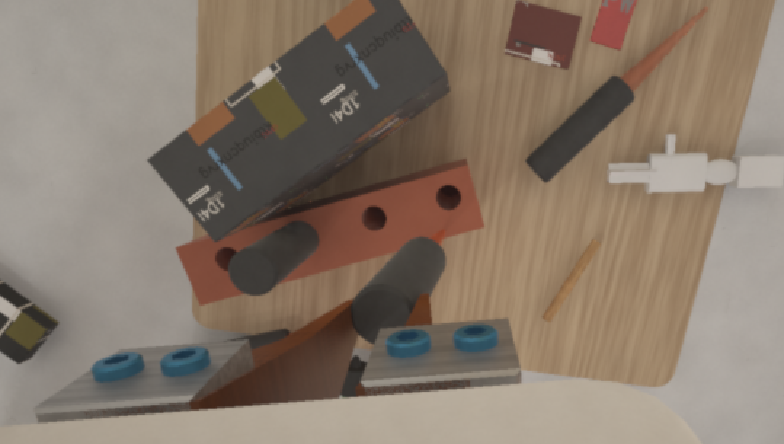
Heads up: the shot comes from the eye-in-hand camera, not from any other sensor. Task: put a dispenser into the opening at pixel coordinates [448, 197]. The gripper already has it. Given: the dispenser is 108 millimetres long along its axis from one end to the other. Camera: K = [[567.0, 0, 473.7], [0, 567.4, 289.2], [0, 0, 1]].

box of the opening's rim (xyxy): [436, 184, 461, 210]
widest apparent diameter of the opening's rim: 25 px
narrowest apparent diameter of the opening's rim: 25 px
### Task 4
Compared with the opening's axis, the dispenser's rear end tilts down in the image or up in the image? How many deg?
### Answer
1 degree down
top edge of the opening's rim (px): (448, 184)
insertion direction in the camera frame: [-0.03, -0.27, 0.96]
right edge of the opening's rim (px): (461, 197)
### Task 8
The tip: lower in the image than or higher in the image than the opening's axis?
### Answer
lower
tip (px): (443, 231)
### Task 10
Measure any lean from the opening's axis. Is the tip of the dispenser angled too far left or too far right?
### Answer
Too far right
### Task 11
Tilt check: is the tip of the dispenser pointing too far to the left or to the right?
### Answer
right
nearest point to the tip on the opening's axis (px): (448, 197)
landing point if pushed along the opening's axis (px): (443, 230)
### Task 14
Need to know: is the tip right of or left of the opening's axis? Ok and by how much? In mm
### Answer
2.4 mm left
